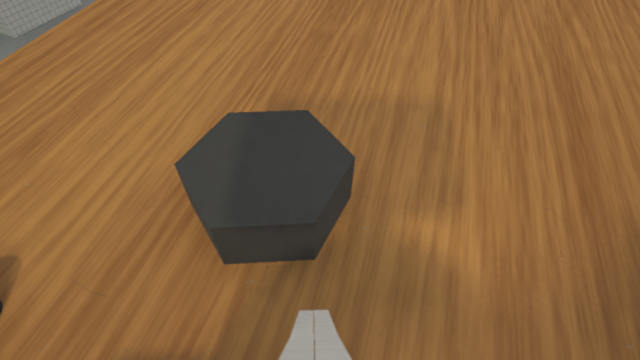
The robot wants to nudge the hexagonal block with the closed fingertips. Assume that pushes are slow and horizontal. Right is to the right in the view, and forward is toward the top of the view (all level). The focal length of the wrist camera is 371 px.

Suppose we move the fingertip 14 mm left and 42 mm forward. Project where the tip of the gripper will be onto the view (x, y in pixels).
(275, 204)

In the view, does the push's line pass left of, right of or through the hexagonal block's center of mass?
Through it

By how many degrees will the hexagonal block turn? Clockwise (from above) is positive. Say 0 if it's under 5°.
0

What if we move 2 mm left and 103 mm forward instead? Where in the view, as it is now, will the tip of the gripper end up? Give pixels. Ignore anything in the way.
(311, 97)

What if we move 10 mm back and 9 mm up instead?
(313, 359)
